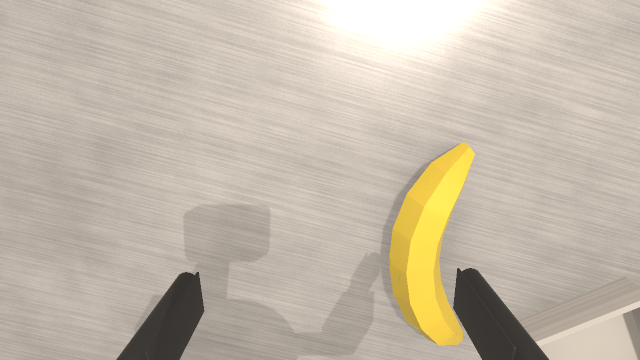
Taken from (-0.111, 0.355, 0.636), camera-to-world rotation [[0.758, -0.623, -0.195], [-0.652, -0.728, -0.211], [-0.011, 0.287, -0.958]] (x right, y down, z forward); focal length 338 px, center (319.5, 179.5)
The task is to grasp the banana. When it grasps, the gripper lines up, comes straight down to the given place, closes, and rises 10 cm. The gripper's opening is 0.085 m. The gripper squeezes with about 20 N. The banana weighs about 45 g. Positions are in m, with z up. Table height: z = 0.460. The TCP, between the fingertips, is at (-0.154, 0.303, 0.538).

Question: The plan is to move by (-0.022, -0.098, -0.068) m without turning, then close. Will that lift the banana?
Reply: No.

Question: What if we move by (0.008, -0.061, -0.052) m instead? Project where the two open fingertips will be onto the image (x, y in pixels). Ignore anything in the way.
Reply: (332, 301) and (497, 298)

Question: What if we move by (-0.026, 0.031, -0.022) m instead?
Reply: (119, 243) and (334, 240)

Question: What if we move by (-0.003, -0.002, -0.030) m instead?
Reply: (225, 255) and (426, 252)

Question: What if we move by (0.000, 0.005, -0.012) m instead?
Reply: (203, 263) and (435, 260)

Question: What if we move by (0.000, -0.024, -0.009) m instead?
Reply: (256, 319) and (482, 316)

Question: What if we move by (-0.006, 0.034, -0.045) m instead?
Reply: (173, 188) and (363, 184)
